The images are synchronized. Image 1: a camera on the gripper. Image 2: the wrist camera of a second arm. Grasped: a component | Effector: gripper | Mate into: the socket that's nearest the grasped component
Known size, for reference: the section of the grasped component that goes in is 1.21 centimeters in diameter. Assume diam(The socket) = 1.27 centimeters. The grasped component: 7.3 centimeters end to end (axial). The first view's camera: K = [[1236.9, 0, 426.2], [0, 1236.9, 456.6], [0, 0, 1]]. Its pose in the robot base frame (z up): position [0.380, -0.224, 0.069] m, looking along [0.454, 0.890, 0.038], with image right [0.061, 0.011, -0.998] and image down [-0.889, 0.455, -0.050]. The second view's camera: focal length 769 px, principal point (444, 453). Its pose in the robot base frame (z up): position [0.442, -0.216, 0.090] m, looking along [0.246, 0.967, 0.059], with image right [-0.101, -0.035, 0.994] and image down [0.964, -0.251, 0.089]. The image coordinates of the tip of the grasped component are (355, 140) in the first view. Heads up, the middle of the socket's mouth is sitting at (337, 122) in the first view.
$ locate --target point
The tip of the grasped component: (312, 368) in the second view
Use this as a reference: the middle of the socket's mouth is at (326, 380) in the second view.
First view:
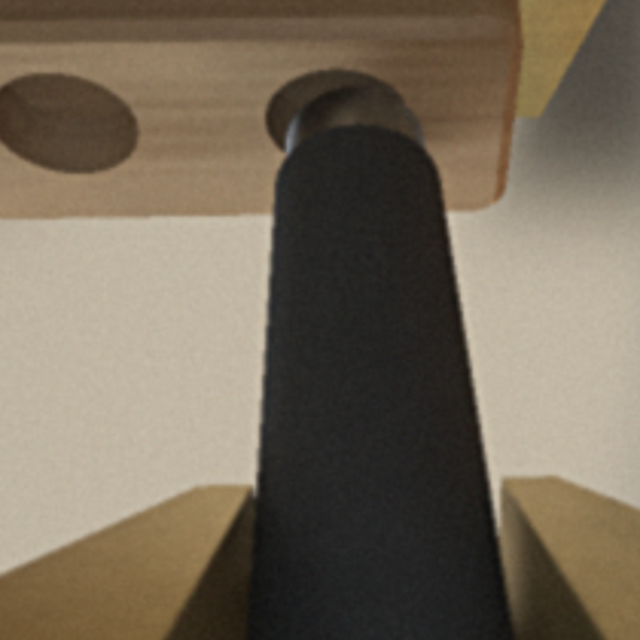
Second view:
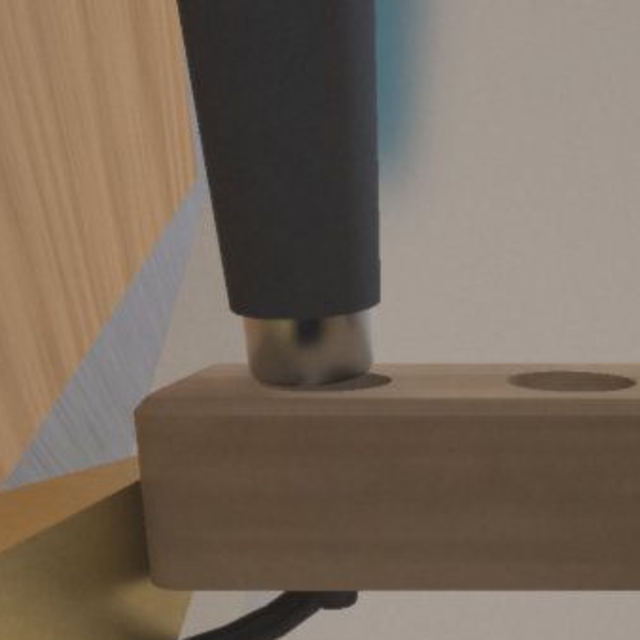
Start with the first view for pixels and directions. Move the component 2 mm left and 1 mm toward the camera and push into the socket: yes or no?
No. Swing the component's rear end 9° away from the camera, pivoting on its tip. Then make that move, and guide it straight in.
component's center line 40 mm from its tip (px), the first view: (374, 521)
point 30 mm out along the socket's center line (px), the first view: (340, 421)
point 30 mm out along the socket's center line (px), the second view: (313, 41)
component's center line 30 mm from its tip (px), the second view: (279, 22)
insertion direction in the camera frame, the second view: [0.00, 0.97, 0.25]
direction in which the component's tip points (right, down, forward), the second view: [0.02, 0.92, 0.39]
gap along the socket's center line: 1 mm
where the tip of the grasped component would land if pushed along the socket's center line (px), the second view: (313, 378)
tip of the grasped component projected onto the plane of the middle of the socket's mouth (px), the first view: (355, 131)

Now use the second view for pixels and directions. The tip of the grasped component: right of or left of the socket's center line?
left

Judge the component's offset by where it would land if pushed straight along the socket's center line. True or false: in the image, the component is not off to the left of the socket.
False
